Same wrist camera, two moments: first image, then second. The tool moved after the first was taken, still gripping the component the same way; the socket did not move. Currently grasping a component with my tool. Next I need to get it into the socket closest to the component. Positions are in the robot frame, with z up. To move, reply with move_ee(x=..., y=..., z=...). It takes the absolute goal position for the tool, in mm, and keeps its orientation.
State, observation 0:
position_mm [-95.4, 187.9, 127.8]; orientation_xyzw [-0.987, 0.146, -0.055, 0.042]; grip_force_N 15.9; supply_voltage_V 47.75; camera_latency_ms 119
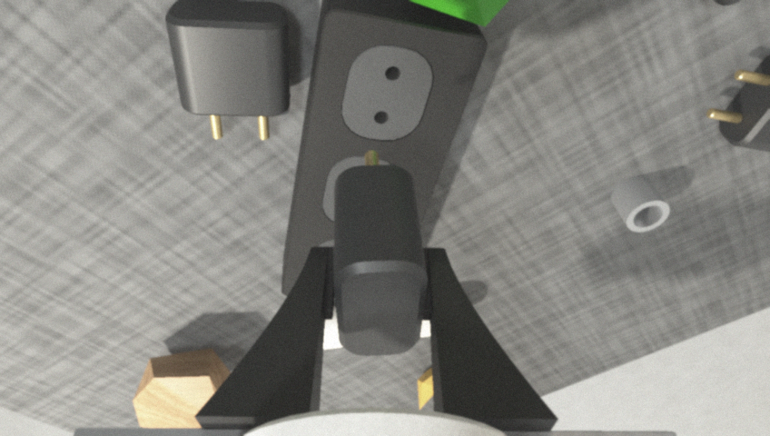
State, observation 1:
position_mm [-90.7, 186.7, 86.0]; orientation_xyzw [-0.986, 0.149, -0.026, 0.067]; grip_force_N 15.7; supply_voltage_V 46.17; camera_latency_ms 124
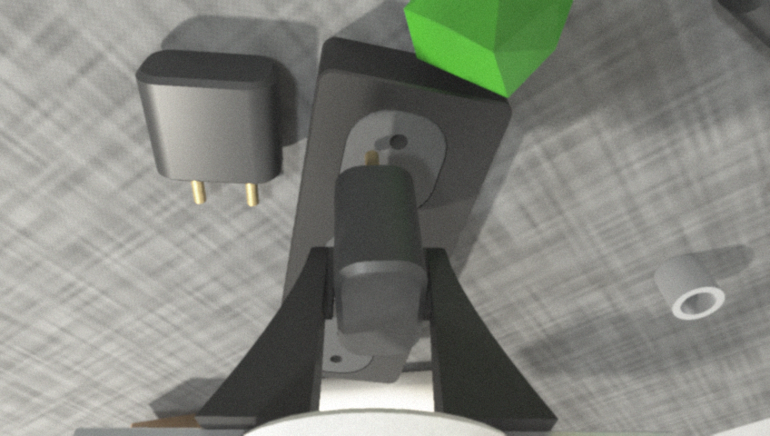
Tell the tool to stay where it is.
move_ee(x=-90.7, y=186.7, z=86.0)

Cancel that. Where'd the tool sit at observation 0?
[-95.4, 187.9, 127.8]

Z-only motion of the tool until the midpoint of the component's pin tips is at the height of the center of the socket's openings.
move_ee(x=-90.7, y=186.7, z=83.7)
